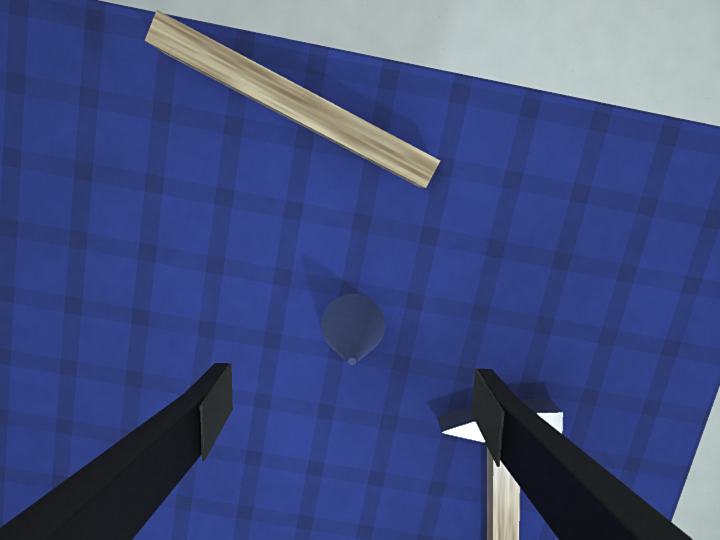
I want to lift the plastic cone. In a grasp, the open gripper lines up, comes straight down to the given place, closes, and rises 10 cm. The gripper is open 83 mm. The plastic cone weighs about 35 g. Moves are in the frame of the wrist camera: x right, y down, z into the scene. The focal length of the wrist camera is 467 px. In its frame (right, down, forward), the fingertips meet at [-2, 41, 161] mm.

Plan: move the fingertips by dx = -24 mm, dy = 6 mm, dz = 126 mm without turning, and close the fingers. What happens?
It's held firmly, and lifts cleanly.
